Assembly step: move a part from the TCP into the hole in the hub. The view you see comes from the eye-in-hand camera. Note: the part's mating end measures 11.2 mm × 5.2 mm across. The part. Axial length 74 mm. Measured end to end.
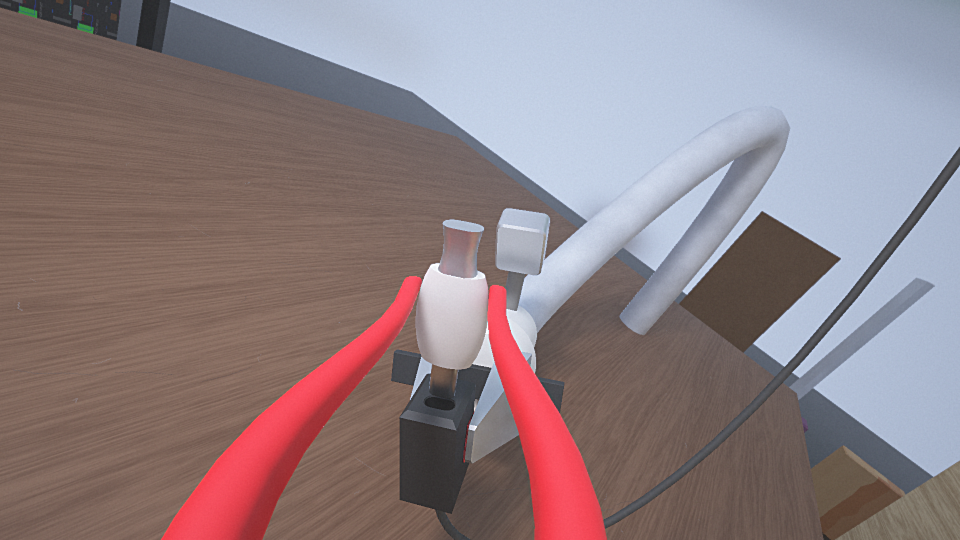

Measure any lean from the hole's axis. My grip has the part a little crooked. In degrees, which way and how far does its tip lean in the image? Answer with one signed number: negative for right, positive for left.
4°
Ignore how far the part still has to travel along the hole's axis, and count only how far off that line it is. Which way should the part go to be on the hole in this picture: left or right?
left
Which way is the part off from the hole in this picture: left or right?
right
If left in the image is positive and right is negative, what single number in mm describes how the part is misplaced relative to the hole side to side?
-0.6 mm
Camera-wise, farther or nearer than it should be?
Farther
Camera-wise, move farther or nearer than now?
Nearer
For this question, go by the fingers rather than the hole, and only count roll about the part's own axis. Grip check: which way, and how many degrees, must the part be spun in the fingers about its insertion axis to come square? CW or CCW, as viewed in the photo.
CCW 8°
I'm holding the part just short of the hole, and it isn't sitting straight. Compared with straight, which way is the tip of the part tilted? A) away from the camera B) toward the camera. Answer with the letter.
A
